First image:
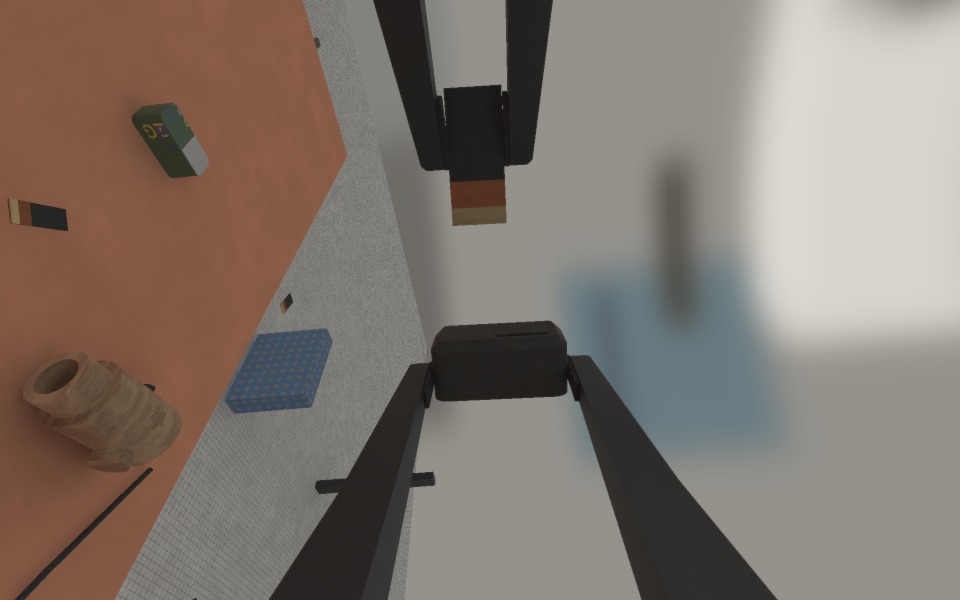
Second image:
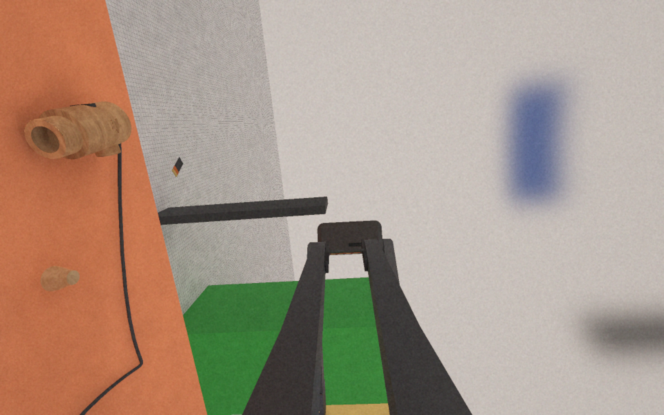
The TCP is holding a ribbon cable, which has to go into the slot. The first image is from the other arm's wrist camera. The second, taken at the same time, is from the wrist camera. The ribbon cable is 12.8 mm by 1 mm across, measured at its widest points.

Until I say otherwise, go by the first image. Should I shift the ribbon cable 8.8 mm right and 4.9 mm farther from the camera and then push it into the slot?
Yes. It's already straight, so go ahead.
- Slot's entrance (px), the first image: [520, 334]
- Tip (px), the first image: [479, 224]
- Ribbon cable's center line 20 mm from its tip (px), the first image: [474, 135]
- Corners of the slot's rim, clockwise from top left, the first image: [494, 334], [546, 331], [546, 334], [494, 336]
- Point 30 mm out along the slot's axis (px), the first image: [515, 218]
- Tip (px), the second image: [345, 252]
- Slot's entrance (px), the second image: [361, 244]
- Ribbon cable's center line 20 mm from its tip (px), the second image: [345, 251]
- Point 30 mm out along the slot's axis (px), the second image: [364, 241]
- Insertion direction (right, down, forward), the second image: [0.05, 0.17, 0.98]
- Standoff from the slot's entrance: 29.6 mm
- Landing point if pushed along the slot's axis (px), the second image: [345, 253]
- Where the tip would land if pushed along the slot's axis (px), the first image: [486, 342]
